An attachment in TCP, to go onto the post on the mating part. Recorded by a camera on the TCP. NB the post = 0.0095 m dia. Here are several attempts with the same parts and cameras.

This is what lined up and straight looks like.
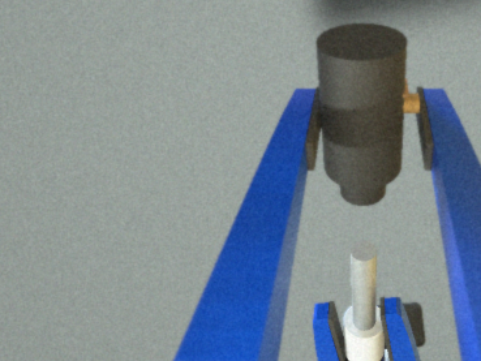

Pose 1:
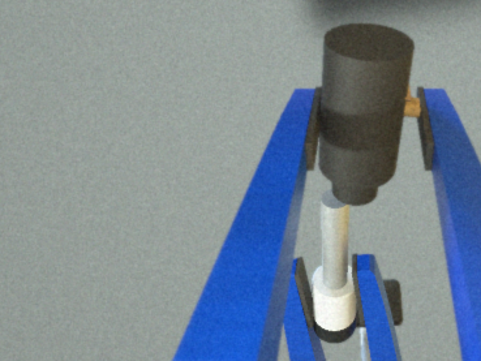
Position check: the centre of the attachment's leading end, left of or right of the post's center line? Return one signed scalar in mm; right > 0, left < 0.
+6.4
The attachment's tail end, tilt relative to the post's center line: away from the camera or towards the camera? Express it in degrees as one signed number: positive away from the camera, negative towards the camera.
0
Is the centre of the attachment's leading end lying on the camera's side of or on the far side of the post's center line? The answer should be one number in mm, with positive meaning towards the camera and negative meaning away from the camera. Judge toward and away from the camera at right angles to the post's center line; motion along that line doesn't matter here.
-1.2
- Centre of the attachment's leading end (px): (354, 190)

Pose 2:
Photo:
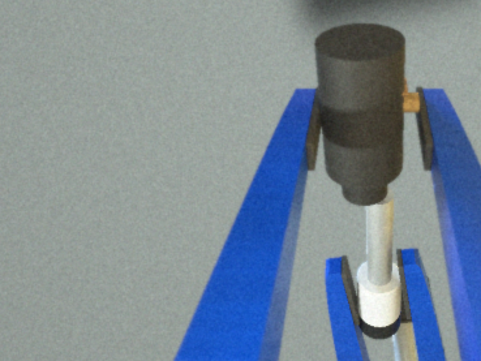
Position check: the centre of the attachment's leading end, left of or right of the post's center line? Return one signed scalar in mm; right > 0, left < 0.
-5.0
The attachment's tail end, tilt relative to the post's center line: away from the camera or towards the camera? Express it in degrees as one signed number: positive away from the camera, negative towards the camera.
0
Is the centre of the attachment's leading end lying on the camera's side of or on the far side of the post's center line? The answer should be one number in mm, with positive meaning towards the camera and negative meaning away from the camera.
+0.5
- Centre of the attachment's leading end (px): (364, 190)

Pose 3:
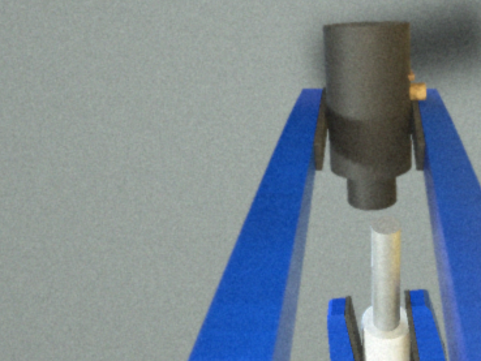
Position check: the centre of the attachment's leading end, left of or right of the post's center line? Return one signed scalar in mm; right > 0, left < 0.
-4.3
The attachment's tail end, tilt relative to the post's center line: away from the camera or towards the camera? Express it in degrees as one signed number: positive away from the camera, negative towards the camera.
+11
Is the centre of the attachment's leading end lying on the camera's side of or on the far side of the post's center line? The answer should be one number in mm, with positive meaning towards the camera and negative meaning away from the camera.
+0.2
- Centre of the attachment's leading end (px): (372, 200)

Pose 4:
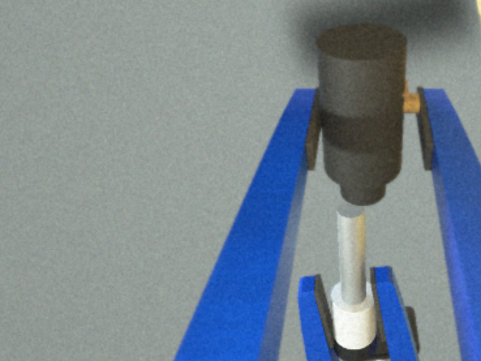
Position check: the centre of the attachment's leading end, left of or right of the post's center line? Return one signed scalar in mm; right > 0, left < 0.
+4.2
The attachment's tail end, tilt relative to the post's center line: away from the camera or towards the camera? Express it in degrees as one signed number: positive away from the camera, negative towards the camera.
-5
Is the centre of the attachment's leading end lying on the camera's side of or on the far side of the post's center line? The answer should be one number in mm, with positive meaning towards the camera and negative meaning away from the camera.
+0.1
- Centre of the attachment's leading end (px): (363, 190)

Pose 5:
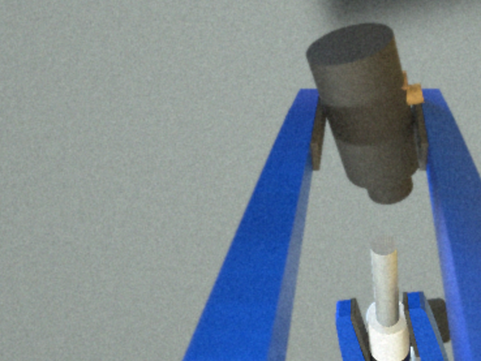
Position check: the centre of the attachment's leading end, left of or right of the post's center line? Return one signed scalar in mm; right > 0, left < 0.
+3.4
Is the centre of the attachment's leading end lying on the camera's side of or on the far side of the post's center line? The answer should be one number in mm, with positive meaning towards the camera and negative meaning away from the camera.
-1.3
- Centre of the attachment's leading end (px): (390, 188)

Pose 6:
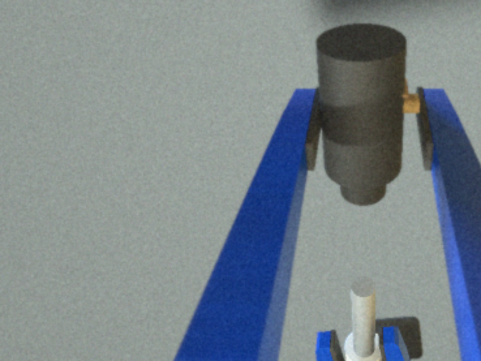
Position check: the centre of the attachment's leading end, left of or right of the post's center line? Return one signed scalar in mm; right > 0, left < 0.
+0.3
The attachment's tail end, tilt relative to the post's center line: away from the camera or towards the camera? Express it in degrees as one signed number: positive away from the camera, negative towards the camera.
0
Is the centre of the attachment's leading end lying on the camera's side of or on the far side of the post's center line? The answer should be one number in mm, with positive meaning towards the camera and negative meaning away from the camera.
+0.1
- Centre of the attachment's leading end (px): (363, 190)

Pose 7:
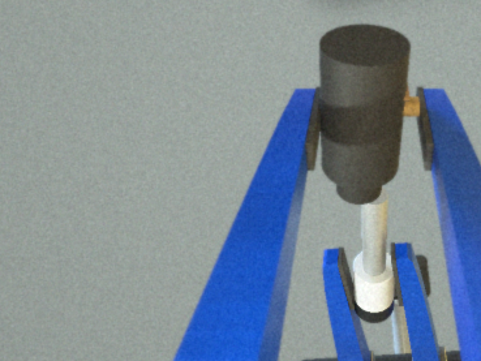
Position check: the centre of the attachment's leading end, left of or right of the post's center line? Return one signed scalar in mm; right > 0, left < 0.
-5.5
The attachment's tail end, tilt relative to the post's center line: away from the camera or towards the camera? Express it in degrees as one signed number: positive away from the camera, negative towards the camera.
+1
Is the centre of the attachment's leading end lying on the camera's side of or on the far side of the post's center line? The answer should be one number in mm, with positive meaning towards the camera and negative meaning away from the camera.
+5.1
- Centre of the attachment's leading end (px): (358, 188)
